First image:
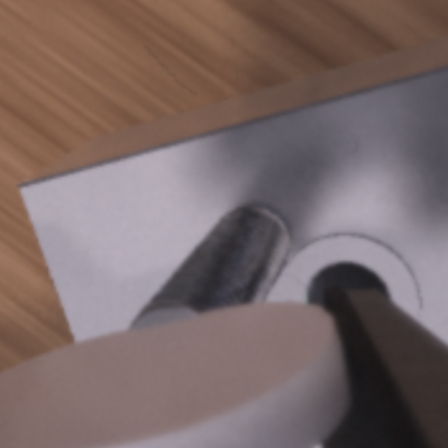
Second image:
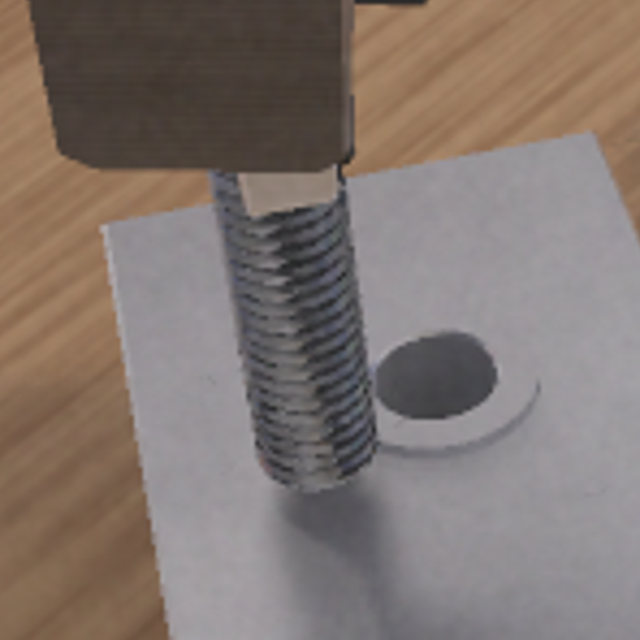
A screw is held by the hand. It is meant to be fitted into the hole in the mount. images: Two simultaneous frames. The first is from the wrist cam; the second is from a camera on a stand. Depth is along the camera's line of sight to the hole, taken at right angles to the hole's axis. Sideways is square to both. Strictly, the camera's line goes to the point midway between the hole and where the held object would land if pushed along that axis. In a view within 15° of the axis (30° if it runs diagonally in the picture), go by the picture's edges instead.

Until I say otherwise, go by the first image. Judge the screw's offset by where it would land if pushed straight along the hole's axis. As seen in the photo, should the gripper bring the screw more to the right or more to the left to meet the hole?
It should bring it more to the right.
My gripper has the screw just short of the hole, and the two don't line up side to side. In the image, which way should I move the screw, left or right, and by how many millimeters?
Right, 14 mm
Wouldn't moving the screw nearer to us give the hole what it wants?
No
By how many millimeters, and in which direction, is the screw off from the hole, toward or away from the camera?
2 mm toward the camera
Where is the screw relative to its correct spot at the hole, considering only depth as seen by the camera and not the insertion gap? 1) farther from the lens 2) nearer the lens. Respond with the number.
2
